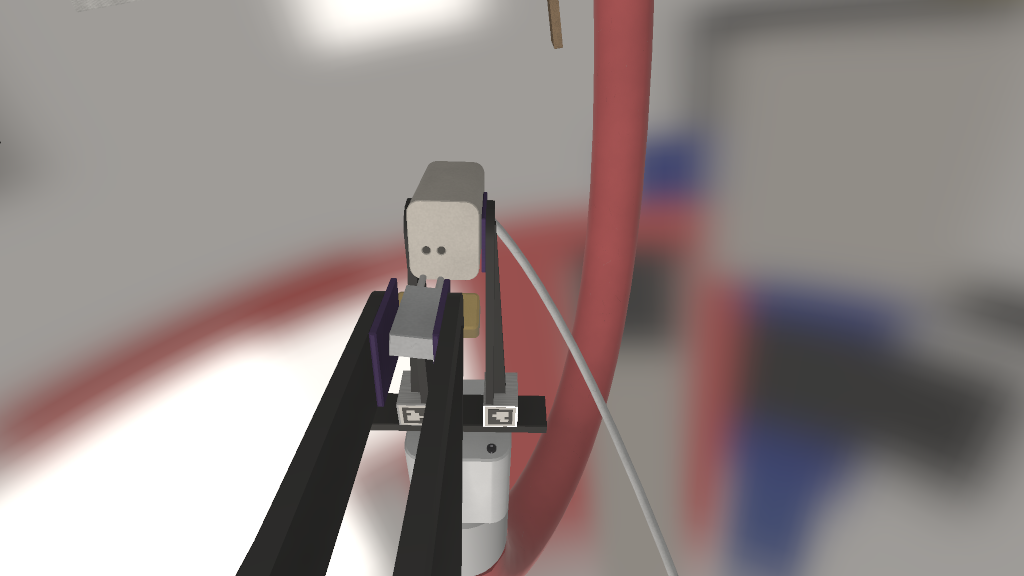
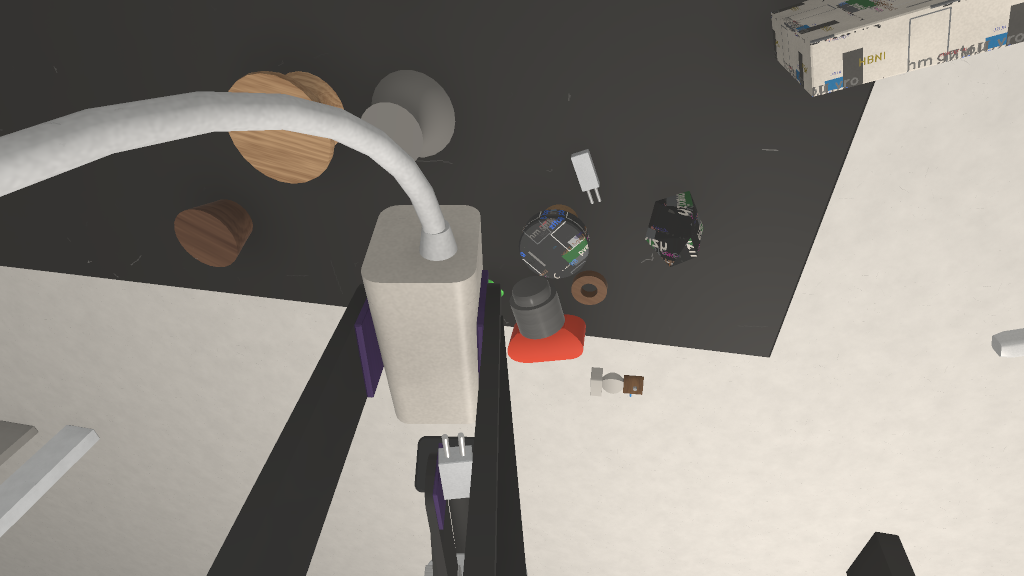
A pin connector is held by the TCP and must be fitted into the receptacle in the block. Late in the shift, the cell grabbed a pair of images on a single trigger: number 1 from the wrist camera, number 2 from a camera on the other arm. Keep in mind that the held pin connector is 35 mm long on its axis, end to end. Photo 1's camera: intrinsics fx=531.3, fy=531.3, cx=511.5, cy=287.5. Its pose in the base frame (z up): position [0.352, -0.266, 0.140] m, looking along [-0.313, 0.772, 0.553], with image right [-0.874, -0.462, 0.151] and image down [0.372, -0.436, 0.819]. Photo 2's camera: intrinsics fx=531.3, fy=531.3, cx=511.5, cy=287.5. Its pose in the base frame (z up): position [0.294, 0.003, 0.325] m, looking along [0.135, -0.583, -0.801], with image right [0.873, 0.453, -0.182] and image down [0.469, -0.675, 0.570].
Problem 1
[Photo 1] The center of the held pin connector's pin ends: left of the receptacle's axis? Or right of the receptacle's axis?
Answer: right
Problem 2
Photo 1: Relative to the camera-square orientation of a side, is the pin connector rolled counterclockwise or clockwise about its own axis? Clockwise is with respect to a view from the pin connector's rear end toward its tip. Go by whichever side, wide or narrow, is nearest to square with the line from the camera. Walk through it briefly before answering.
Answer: Across its tip, its midline runs from (419, 277) to (444, 279)
Square to the camera, that would run from (420, 275) to (443, 281)
So it's rolled about 9° counterclockwise
=> counterclockwise
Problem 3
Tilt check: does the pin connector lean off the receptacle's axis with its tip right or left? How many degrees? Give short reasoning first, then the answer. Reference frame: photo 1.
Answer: Tip at (431, 278)
30 mm back along its center line: (416, 335)
If it were straight, that would be at (416, 335)
The difference has a component of 0.0 px left
At about 4.24 px/mm, that's 0.0 / 4.24 = 0.0 mm
Its rear end leans asin(0.0 / 30) = 0° that way
=> 0°
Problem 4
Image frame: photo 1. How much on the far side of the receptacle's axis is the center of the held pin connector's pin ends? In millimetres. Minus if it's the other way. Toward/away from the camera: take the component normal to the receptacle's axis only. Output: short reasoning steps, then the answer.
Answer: Tip at (431, 278), receptacle at (433, 250)
Gap along the axis ≈ 27.9 mm
Pushed straight in, it lands at (442, 240)
Its miss has a component of 11.5 px closer to the camera
Scale that way ≈ 2.71 px/mm
Offset = 11.5 / 2.71 = 4.2 mm
=> -4.2
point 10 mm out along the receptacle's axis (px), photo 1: (430, 263)
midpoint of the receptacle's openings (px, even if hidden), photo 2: (454, 390)
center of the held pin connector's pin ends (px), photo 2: (452, 435)
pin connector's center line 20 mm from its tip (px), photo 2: (457, 468)
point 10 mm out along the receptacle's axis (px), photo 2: (457, 411)
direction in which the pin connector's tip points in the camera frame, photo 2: [0.00, -0.75, -0.66]
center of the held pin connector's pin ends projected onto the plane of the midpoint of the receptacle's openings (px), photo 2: (445, 380)
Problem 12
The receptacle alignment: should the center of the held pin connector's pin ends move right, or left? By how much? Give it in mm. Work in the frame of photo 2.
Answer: 2.2 mm right
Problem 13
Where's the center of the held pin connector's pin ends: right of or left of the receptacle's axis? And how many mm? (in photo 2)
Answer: 2.2 mm left
